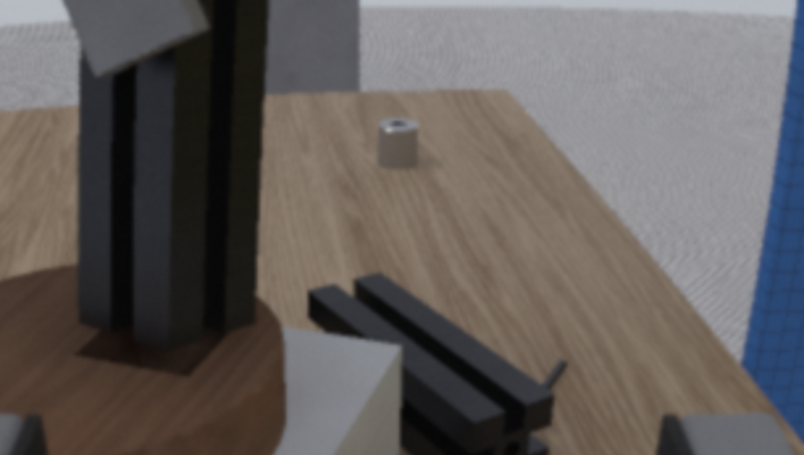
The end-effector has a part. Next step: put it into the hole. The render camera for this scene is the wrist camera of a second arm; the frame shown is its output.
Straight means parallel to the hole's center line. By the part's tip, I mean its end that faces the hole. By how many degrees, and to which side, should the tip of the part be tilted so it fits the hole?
5° to the right
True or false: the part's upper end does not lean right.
false
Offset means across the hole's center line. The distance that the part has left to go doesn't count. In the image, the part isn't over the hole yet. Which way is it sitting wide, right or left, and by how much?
Right, 2.0 mm
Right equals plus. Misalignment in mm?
2.0 mm
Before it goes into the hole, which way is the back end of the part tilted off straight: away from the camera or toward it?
The back end is tilted 10° away from the camera.
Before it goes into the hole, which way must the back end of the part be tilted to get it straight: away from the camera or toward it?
The back end must be tilted 10° toward the camera.
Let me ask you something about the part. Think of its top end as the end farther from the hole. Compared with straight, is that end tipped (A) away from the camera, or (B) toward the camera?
A
